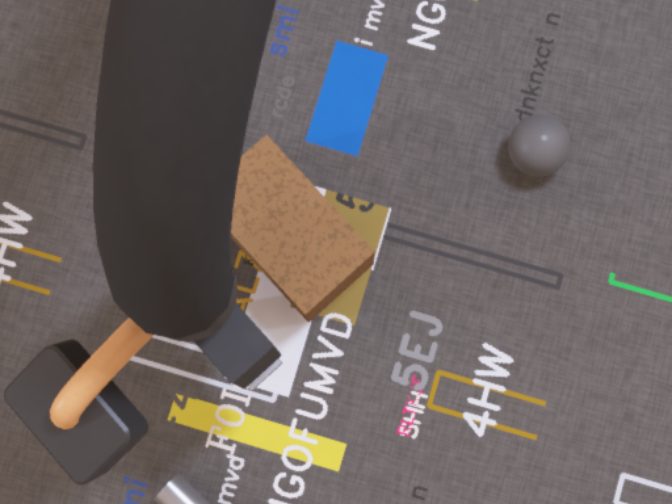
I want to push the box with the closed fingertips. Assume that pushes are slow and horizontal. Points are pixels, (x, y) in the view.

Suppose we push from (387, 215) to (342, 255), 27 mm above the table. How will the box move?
It slides, and turns clockwise by about 15° (seen from above).
